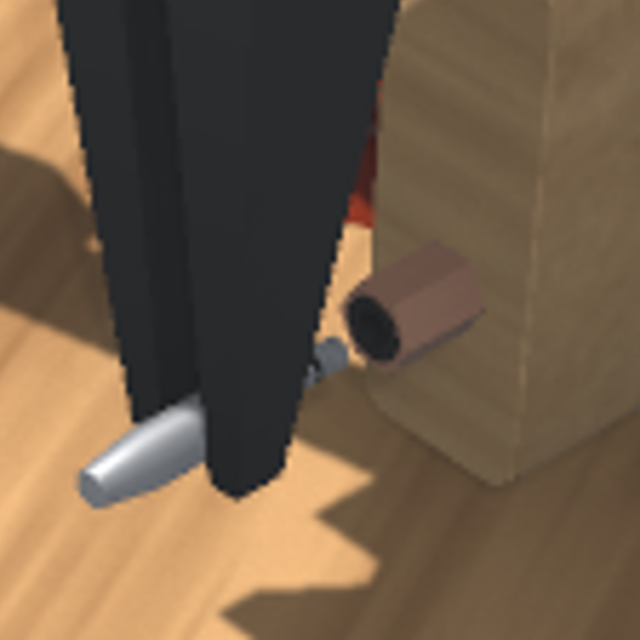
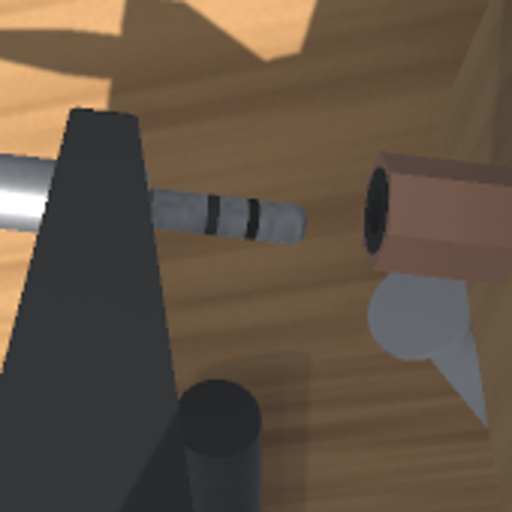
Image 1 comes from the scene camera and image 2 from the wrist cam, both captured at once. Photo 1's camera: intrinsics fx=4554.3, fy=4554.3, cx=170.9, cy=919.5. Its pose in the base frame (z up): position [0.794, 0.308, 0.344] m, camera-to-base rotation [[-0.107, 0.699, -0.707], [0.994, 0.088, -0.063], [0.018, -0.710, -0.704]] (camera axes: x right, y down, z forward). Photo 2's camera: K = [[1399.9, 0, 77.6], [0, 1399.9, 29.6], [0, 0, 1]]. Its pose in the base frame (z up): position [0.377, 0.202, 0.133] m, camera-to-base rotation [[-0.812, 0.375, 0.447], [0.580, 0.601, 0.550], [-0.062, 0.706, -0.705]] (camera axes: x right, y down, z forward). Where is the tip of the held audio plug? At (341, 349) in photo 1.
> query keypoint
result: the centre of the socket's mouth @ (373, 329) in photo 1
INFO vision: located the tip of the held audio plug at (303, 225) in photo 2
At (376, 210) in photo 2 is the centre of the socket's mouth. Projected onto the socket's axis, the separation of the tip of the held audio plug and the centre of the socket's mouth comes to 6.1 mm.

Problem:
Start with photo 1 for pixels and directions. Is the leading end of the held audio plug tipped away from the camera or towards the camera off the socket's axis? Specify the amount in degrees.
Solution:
0 degrees
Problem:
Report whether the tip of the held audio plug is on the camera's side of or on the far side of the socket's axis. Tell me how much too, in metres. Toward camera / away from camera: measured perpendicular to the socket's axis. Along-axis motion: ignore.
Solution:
0.0020 m to the camera's side
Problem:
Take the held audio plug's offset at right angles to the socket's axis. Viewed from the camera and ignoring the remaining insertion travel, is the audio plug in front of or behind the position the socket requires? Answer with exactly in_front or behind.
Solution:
in_front
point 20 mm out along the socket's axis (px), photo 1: (231, 408)
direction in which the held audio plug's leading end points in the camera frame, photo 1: [0.74, -0.47, 0.49]
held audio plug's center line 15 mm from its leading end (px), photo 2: (132, 206)
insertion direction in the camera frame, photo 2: [0.99, 0.12, 0.03]
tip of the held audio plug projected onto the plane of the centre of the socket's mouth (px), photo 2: (373, 233)
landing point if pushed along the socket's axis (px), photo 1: (384, 325)
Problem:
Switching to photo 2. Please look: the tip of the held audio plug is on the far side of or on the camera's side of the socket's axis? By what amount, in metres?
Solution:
0.0003 m to the far side
